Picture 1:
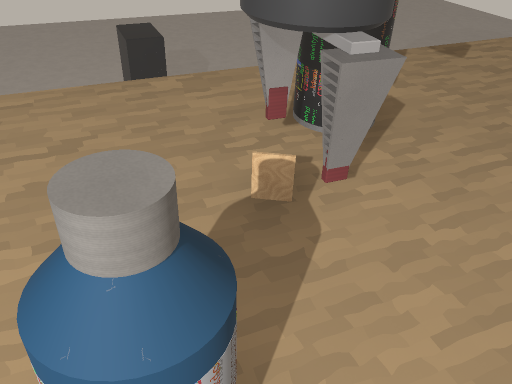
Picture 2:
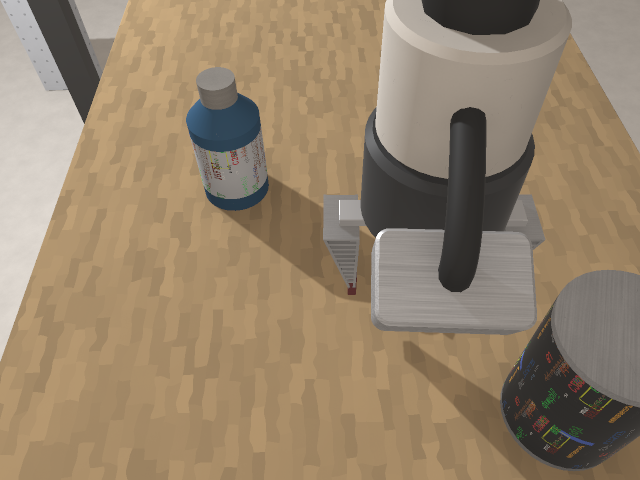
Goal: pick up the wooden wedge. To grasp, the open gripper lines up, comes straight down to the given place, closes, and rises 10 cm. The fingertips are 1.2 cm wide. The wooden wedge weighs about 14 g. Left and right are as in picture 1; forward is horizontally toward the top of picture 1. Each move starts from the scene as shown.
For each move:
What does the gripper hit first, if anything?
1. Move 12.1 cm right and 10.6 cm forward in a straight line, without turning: The can
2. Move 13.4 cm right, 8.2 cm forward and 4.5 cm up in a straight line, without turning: The can
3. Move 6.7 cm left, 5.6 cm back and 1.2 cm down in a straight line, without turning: Nothing
